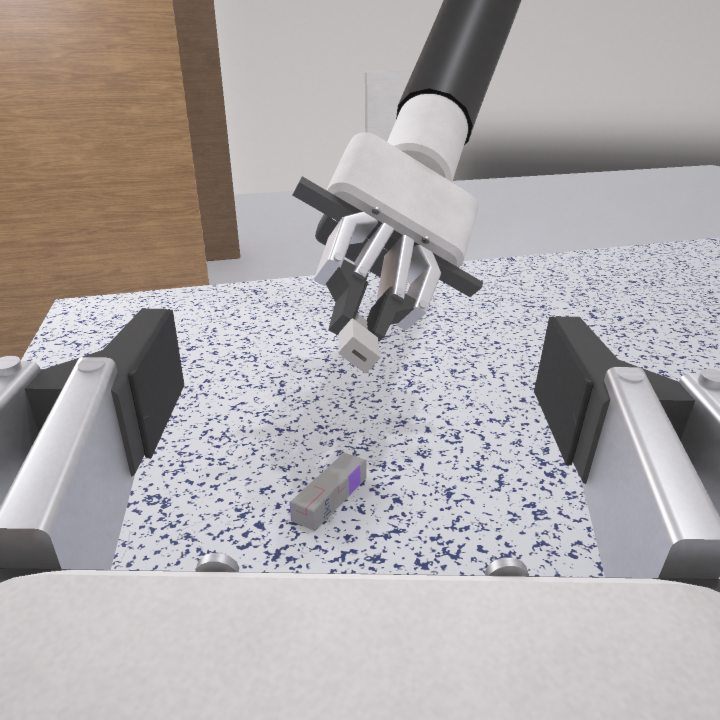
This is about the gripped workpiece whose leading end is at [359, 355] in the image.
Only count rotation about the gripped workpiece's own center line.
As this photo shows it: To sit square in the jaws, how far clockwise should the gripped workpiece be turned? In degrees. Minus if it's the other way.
-9.5
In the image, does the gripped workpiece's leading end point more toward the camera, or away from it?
Toward
